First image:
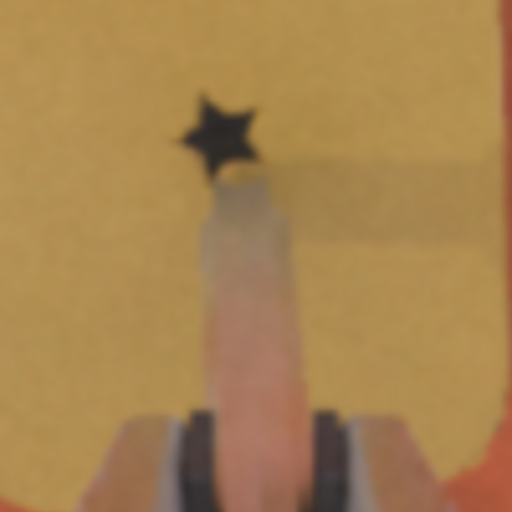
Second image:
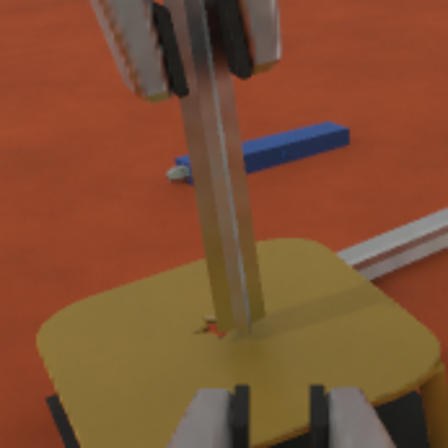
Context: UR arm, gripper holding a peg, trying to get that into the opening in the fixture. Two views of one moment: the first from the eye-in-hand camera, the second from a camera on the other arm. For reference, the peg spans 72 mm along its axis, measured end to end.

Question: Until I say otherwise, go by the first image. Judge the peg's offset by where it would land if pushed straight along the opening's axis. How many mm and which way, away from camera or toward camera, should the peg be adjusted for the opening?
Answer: 7.1 mm toward the camera.
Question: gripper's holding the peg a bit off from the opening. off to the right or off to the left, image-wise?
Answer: to the right
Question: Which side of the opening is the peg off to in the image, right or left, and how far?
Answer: Right, 2.7 mm
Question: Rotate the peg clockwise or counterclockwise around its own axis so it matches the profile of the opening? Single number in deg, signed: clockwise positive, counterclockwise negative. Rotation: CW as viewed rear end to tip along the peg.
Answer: +20
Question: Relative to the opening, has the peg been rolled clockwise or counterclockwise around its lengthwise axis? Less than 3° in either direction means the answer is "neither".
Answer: counterclockwise
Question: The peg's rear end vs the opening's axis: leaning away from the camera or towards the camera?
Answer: away
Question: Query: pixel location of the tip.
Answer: (242, 209)
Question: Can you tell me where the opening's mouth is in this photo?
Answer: (221, 140)
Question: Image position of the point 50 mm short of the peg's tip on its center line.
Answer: (259, 470)
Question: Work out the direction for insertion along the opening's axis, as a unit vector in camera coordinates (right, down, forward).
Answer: [0.02, -0.30, 0.95]
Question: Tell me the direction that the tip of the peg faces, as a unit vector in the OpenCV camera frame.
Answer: [-0.02, -0.46, 0.89]
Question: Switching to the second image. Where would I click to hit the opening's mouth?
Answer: (221, 323)
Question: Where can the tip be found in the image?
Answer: (238, 320)
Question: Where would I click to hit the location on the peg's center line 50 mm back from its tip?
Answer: (203, 89)
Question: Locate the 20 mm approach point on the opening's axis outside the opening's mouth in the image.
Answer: (200, 234)
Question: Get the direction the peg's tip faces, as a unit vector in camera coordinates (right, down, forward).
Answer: [0.12, 0.84, 0.53]
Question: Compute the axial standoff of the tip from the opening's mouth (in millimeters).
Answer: 3.1 mm
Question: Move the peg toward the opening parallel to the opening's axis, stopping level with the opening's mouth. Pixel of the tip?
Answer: (242, 334)
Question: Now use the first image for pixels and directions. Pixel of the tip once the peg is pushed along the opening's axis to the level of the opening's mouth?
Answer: (243, 200)
